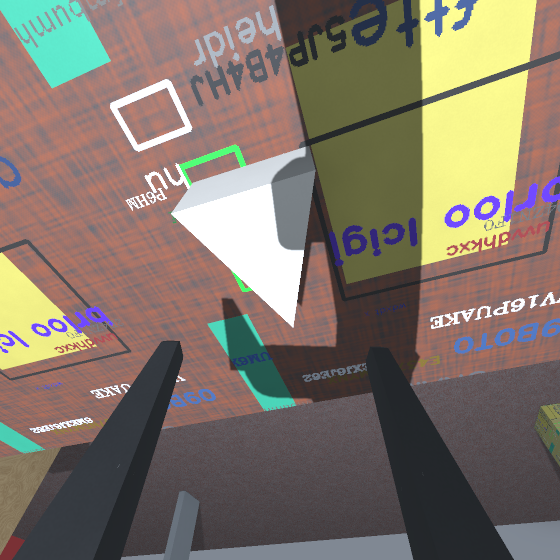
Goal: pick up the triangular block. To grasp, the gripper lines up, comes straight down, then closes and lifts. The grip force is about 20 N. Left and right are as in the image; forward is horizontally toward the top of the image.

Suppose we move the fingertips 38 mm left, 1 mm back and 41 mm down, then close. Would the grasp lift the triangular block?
No.

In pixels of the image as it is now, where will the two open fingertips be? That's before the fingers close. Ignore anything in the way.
(133, 292) and (283, 296)

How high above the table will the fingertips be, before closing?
26 mm

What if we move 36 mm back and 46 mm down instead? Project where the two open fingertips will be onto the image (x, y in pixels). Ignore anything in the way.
(211, 330) and (342, 334)

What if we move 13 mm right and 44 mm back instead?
(222, 403) and (378, 408)

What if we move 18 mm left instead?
(141, 348) and (327, 353)

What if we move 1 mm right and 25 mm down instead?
(197, 310) and (359, 315)

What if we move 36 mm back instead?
(194, 395) and (356, 399)

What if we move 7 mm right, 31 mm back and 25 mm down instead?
(216, 351) and (362, 355)

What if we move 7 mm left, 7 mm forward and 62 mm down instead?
(195, 260) and (334, 264)
